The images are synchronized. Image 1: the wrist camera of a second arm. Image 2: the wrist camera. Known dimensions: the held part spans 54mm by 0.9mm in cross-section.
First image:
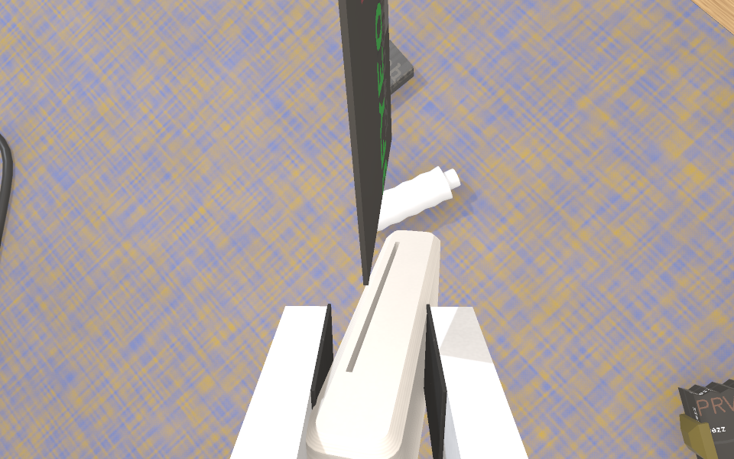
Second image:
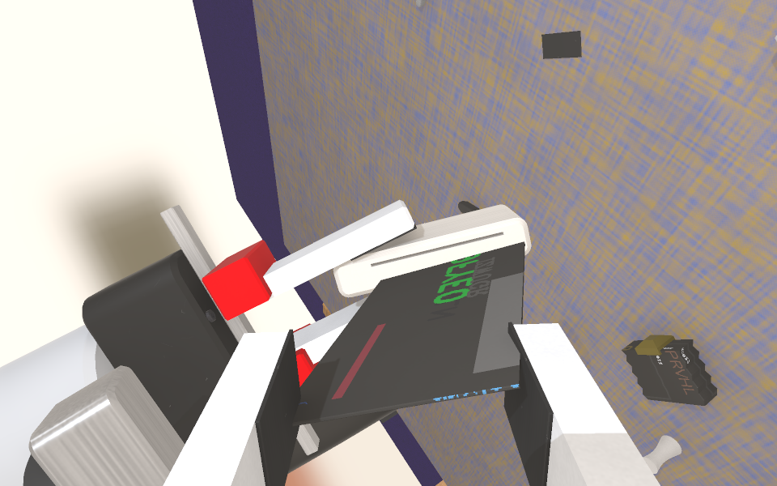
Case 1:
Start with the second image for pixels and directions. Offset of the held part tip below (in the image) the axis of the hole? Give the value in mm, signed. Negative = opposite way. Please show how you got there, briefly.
Tip at (449, 262), hole at (436, 249)
Gap along the axis ≈ 22.7 mm
Pushed straight in, it lands at (444, 247)
Its miss has a component of 1.9 px up in the image
Scale that way ≈ 2.43 px/mm
Offset = 1.9 / 2.43 = 0.8 mm
Final answer: -0.8
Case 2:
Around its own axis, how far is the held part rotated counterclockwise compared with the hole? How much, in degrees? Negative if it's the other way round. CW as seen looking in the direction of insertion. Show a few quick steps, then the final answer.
Across its tip, its midline runs from (384, 280) to (520, 243)
Matched to the hole, that would run from (382, 274) to (522, 250)
So it's rolled about 6° counterclockwise
Final answer: 6
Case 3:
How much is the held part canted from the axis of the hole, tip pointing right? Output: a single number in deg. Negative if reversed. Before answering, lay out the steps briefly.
Tip at (449, 262)
50 mm back along its center line: (420, 326)
If it were straight, that would be at (464, 314)
The difference has a component of 43.6 px left
At about 3.86 px/mm, that's 43.6 / 3.86 = 11.3 mm
Its back end leans asin(11.3 / 50) = 13° that way, so its tip points right
Final answer: 13
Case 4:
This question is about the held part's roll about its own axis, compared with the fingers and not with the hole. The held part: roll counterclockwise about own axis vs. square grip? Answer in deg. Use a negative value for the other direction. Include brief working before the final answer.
Across its tip, its midline runs from (384, 280) to (520, 243)
Square in the fingers, that would run from (380, 259) to (523, 266)
So it's rolled about 19° counterclockwise
Final answer: 19
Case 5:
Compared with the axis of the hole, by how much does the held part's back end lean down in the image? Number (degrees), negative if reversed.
5
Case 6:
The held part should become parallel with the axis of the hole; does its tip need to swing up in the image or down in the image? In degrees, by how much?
5° down
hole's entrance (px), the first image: (378, 292)
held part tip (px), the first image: (380, 198)
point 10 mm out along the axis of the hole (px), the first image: (377, 255)
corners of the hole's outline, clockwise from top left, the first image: (395, 243), (399, 243), (353, 368), (347, 367)
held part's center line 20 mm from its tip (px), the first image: (376, 114)
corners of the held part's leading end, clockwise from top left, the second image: (384, 279), (520, 242), (521, 244), (385, 281)
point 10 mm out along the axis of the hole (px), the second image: (437, 255)
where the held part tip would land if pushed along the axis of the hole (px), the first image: (381, 285)
